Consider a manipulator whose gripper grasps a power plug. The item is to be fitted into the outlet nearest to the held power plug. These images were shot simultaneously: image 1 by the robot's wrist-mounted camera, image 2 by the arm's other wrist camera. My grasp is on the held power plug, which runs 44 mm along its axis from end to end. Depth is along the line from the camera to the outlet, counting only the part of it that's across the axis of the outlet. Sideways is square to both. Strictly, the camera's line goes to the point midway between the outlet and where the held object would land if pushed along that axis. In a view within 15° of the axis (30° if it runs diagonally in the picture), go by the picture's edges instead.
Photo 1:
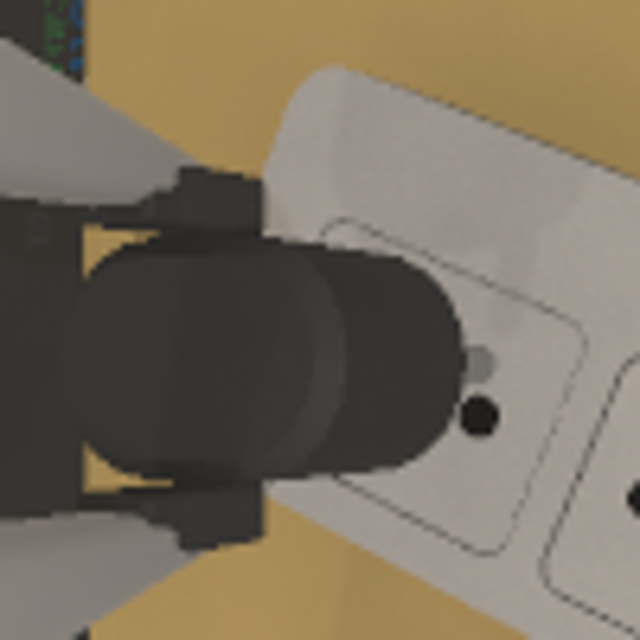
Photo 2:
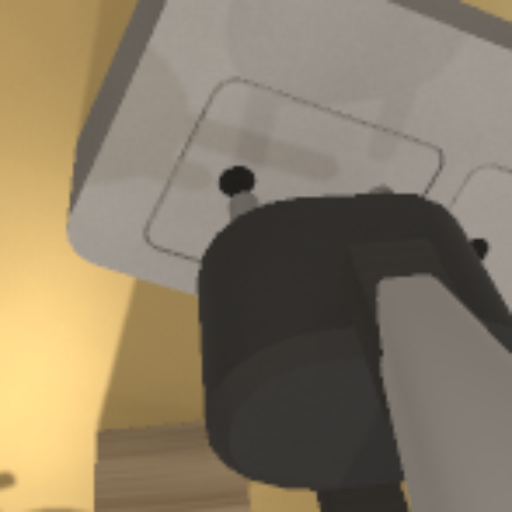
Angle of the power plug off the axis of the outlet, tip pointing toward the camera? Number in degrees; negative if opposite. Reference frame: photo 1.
2
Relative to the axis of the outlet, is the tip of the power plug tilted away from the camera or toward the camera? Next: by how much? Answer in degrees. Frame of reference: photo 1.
Toward, 2 degrees
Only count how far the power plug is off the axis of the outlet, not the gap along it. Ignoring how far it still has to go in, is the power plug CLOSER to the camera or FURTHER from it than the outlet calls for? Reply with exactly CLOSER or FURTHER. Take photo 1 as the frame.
CLOSER
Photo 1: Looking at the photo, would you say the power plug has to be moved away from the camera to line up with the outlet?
Yes
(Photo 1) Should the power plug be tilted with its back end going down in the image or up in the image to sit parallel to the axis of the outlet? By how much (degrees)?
Down, 1 degree
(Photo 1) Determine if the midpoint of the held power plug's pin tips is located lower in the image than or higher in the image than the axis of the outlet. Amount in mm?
Higher, 2 mm
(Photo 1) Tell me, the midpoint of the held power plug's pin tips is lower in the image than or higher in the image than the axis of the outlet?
Higher
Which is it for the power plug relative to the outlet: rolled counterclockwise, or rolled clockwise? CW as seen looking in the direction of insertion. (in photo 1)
Counterclockwise
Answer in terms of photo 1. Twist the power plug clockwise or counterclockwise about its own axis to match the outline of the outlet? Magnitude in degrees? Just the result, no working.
Clockwise, 23 degrees
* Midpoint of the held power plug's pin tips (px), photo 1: x=406, y=364
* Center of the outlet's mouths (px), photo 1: x=410, y=383
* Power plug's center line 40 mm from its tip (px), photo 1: x=204, y=359
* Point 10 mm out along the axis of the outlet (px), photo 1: x=372, y=385
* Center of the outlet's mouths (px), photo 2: x=296, y=200
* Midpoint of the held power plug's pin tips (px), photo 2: x=312, y=200
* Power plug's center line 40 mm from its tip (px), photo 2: x=372, y=399
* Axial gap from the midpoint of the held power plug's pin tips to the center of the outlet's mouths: 4 mm
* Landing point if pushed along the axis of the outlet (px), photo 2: x=306, y=186
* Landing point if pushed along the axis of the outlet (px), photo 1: x=421, y=363
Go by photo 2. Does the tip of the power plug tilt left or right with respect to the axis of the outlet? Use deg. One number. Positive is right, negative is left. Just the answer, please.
2
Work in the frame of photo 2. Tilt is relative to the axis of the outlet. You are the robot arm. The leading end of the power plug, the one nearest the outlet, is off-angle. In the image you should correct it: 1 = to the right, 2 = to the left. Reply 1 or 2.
2
